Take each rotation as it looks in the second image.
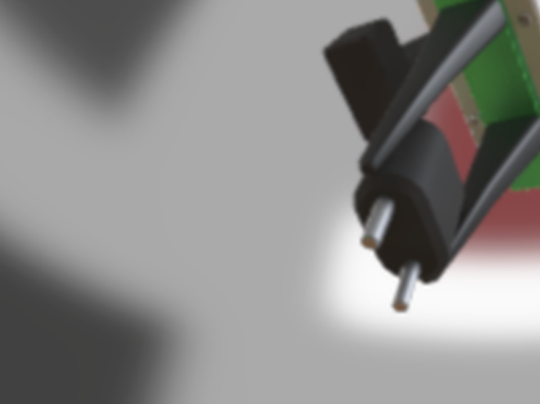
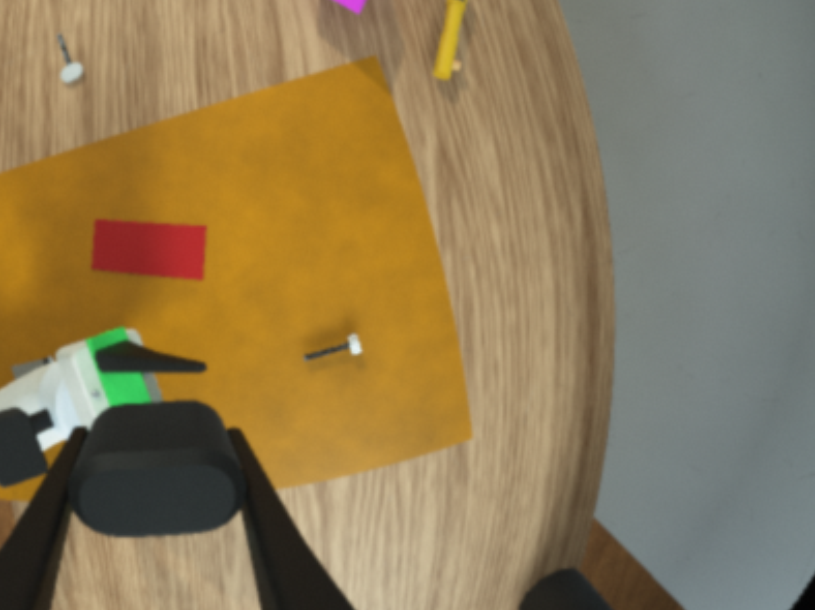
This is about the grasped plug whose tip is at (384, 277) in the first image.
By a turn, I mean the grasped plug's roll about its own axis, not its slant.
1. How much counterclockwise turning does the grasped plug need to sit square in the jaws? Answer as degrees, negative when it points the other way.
-5
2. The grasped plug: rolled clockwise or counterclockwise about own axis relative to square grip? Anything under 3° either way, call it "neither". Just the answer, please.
counterclockwise
